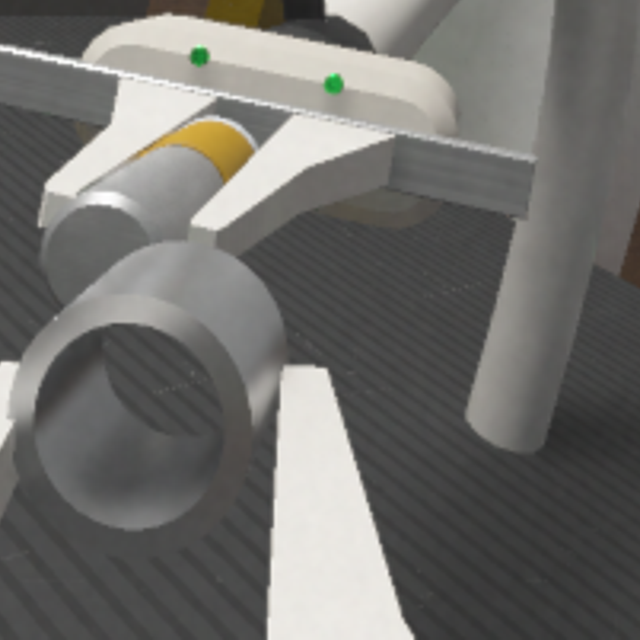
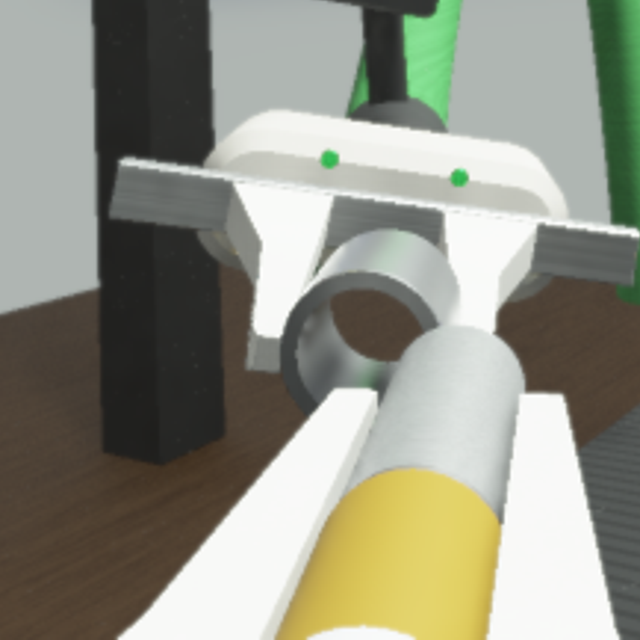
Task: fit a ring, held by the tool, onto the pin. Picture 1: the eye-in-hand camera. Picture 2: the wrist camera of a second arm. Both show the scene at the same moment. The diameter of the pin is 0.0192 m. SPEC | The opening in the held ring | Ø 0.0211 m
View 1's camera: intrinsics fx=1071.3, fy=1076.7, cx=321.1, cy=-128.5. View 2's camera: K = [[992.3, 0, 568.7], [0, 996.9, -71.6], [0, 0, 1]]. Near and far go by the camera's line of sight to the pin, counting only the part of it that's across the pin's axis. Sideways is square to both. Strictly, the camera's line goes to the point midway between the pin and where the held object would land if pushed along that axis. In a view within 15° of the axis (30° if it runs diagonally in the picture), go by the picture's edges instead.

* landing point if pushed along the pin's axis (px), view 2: (337, 401)
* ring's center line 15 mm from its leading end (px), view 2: (380, 318)
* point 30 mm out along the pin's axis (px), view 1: (9, 336)
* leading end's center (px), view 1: (182, 350)
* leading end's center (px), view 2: (362, 354)
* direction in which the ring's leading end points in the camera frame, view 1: [0.14, 0.07, 0.99]
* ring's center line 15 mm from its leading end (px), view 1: (146, 399)

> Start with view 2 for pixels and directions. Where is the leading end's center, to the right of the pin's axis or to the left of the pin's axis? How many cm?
1.56 cm left

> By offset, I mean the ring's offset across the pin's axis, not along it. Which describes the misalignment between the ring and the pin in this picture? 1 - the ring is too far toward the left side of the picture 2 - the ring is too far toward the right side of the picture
1
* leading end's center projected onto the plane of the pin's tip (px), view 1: (213, 308)
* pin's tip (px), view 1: (99, 262)
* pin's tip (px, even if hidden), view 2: (459, 387)
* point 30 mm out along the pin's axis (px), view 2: (480, 308)

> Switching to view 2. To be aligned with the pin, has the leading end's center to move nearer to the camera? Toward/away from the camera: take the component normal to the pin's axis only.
yes

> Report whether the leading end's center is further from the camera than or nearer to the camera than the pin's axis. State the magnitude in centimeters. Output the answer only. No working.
0.85 cm further

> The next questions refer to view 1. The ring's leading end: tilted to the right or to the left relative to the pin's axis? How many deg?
0.0°
